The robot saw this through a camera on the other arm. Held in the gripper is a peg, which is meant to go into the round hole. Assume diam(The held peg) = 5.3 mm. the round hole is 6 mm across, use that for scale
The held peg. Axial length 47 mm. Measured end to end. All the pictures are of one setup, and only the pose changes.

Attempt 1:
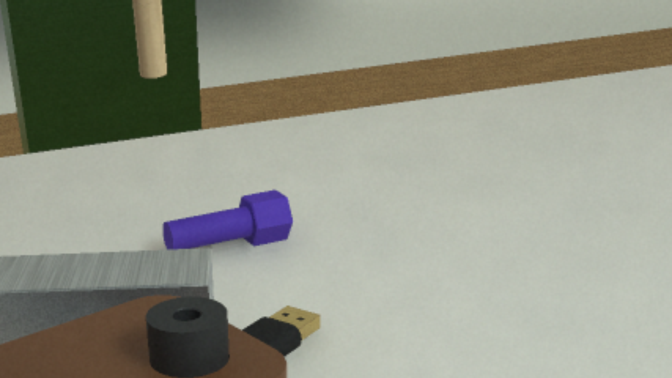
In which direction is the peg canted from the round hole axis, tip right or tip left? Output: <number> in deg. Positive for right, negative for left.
1
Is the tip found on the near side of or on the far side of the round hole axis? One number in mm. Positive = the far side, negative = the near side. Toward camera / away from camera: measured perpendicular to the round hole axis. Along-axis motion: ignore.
10
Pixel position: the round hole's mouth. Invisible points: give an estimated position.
(186, 314)
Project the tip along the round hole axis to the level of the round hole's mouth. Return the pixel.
(170, 295)
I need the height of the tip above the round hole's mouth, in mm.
47 mm

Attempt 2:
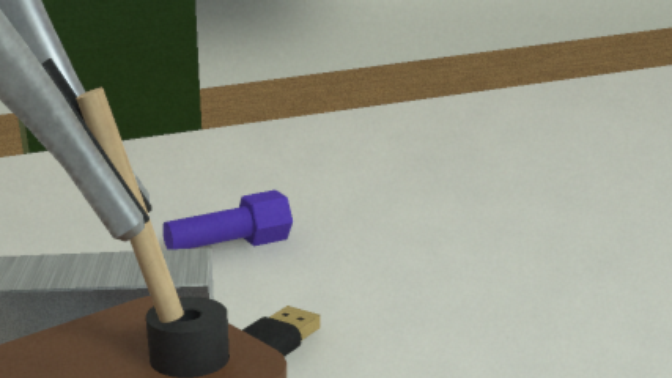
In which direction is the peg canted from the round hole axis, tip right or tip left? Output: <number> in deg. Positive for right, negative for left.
15
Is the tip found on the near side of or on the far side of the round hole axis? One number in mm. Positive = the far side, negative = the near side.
-2
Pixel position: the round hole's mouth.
(186, 314)
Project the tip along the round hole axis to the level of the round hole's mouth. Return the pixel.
(172, 320)
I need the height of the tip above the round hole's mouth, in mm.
1 mm

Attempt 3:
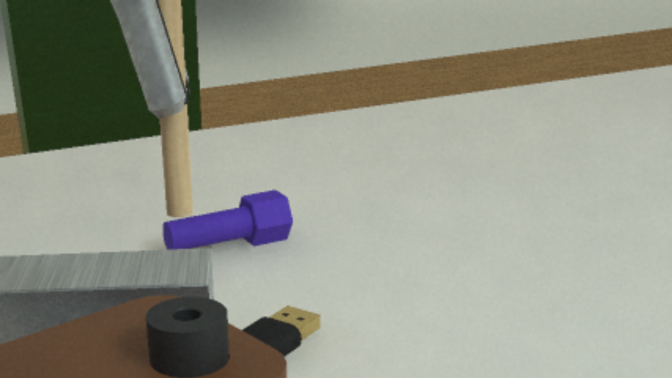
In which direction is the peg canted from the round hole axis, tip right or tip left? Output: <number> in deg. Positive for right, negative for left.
0
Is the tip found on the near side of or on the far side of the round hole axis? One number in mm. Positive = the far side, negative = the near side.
0
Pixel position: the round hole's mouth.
(186, 314)
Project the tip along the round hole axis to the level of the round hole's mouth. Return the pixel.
(186, 314)
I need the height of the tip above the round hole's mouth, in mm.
22 mm

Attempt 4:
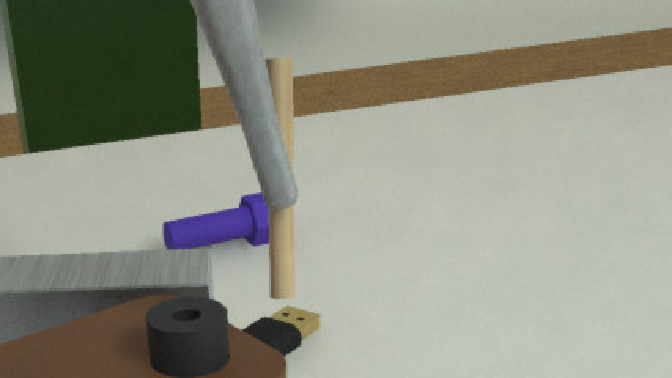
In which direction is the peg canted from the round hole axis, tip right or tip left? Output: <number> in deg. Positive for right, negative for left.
0
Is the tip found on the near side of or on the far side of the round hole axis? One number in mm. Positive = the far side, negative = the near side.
3
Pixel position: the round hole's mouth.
(186, 314)
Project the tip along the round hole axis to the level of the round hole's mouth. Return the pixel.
(282, 303)
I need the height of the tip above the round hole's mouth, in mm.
1 mm

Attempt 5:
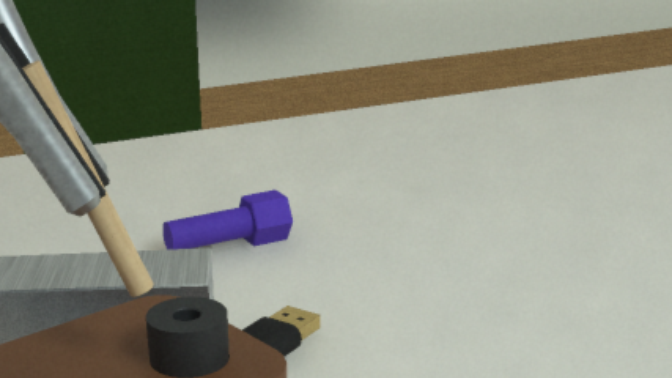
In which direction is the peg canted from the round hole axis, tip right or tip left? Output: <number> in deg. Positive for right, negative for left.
21
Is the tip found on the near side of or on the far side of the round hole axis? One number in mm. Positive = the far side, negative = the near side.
-4
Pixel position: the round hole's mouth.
(186, 314)
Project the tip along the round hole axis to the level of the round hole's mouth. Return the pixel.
(145, 326)
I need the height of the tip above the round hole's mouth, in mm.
8 mm
